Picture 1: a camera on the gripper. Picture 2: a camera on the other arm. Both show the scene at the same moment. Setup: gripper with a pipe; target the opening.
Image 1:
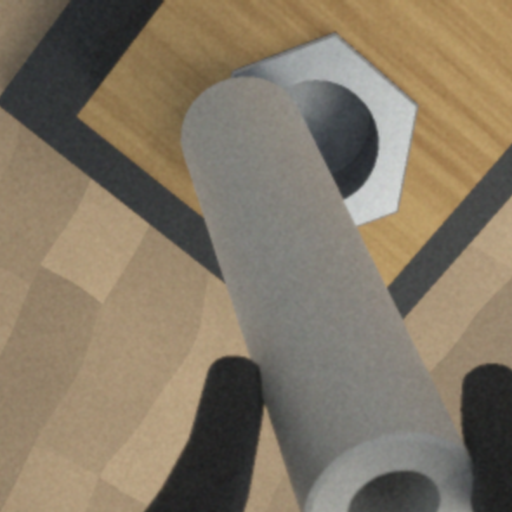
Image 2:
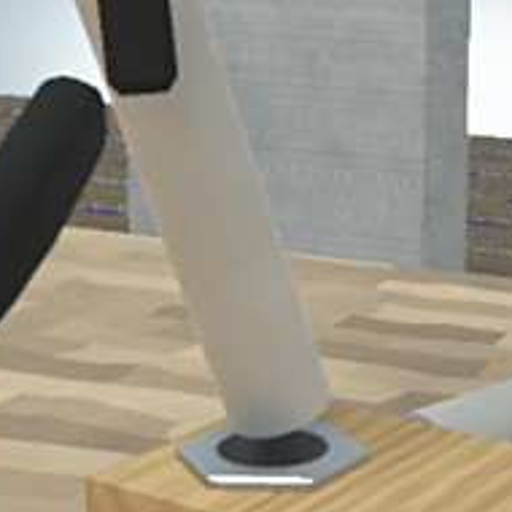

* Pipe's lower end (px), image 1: [242, 135]
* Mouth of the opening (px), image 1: [316, 144]
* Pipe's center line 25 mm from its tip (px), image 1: [279, 225]
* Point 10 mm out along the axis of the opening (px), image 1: [318, 156]
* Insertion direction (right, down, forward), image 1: [-0.05, -0.37, 0.93]
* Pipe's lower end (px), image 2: [280, 406]
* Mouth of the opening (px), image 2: [272, 447]
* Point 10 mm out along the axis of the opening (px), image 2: [272, 385]
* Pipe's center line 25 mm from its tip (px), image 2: [233, 272]
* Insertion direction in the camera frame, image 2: [-0.03, 0.98, 0.21]
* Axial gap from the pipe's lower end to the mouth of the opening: 3.1 mm
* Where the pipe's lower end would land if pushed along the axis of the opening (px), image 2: [280, 424]
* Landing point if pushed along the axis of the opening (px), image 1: [243, 132]
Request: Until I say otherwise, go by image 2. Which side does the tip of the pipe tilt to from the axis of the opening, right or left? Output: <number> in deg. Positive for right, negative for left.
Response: 17
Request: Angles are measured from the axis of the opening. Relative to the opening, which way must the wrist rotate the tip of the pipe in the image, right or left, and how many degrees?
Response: Left, 17 degrees
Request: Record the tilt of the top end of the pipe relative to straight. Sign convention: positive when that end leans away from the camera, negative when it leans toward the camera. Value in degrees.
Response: -12°
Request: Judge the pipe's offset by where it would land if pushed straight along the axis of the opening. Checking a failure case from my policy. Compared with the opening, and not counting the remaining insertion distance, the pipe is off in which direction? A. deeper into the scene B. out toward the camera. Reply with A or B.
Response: A
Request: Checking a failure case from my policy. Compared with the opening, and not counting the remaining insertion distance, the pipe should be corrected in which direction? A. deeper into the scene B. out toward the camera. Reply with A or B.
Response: B
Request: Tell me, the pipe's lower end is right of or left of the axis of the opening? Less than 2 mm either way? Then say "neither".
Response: neither
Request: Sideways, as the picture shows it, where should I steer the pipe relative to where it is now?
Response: Further left
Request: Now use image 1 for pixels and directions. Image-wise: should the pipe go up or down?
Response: Down
